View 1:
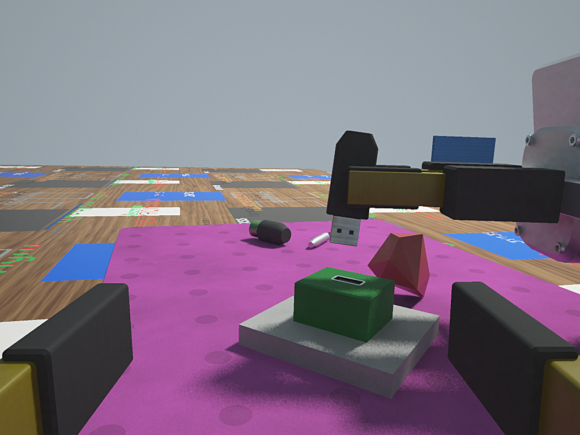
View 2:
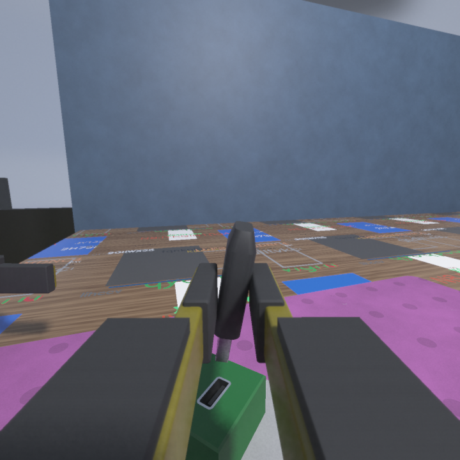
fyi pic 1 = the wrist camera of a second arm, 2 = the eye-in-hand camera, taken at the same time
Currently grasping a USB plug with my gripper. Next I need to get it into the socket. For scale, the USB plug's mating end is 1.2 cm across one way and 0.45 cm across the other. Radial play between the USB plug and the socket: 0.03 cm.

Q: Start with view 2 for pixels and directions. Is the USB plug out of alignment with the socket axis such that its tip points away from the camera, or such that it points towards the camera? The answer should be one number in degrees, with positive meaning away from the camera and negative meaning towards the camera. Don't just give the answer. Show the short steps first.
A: If it were straight, the USB plug would be seen about 54° from end-on
It's seen about 48° from end-on
Its tail end leans 54 - 48 = 6° towards the camera, so its tip points away from the camera
Answer: 6

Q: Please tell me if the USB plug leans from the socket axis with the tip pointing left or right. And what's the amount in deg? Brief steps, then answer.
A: Tip at (222, 349)
30 mm back along its center line: (235, 278)
If it were straight, that would be at (221, 273)
The difference has a component of 13.3 px right
At about 2.86 px/mm, that's 13.3 / 2.86 = 4.7 mm
Its tail end leans asin(4.7 / 30) = 9° that way, so its tip points left
Answer: 9° left

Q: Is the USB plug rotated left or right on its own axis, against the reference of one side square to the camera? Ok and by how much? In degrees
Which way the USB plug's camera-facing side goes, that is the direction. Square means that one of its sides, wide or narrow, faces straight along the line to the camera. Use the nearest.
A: 5° right

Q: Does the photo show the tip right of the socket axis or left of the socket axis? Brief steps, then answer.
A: Tip at (222, 349), socket at (214, 391)
Gap along the axis ≈ 15.4 mm
Pushed straight in, it lands at (222, 385)
Its miss has a component of 8.3 px right
Scale that way ≈ 2.64 px/mm
Offset = 8.3 / 2.64 = 3.1 mm
Answer: right

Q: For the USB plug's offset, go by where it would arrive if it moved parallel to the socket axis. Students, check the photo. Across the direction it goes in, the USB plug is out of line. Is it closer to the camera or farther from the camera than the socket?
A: Farther

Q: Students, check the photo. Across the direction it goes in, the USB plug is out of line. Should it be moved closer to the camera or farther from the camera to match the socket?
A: Closer

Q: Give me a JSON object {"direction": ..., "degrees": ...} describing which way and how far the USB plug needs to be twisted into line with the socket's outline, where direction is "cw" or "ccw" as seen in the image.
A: {"direction": "cw", "degrees": 31}

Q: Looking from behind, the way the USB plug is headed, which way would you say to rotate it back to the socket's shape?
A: Clockwise.

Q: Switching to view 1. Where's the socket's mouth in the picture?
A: (348, 280)

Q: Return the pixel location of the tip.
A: (342, 244)

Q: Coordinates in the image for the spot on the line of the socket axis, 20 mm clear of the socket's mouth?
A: (350, 235)

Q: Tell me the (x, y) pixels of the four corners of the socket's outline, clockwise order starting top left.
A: (332, 278), (337, 276), (363, 281), (359, 284)

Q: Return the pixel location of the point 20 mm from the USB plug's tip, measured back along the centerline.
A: (349, 198)

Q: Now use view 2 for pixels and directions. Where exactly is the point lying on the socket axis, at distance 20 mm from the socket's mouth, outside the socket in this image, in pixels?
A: (213, 343)

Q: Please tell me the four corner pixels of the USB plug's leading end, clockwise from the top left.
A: (217, 337), (228, 339), (227, 363), (215, 361)

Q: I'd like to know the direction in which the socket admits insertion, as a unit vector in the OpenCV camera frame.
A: [0.01, 0.99, 0.16]

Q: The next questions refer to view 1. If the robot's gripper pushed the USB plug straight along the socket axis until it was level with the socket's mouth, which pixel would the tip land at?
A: (341, 277)
